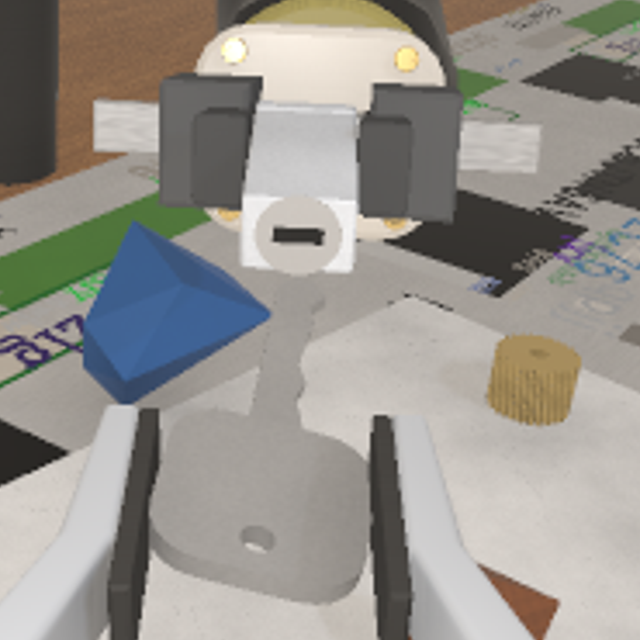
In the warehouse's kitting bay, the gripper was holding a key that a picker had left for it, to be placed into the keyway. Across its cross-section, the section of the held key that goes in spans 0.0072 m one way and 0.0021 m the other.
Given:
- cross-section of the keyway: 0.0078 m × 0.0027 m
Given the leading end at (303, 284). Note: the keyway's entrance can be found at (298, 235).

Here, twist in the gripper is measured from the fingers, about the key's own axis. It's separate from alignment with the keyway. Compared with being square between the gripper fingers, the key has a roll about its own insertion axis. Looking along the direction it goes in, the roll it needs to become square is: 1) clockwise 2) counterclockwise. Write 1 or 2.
2
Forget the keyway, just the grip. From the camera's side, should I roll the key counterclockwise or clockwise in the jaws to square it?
counterclockwise
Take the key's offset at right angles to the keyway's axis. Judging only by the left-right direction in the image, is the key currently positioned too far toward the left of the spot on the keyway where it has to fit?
No
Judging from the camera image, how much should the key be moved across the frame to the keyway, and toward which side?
1.2 mm toward the left
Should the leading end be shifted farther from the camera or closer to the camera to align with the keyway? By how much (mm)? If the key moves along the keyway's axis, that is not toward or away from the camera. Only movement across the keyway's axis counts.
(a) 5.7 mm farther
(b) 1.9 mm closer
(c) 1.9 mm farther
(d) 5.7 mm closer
b
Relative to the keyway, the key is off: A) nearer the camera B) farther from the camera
B
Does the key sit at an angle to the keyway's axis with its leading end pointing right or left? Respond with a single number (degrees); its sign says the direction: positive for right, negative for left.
4
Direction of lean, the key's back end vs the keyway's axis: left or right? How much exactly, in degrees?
4 degrees left
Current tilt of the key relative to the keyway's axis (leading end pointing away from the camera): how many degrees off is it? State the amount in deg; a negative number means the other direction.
-5
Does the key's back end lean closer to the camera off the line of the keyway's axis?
No
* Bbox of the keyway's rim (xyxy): [272, 226, 324, 245]
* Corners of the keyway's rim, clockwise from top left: (272, 226), (324, 229), (323, 245), (272, 242)
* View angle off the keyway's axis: 27 degrees
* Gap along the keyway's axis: 11.6 mm
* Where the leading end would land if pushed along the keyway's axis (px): (305, 247)
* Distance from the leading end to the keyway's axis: 2.2 mm
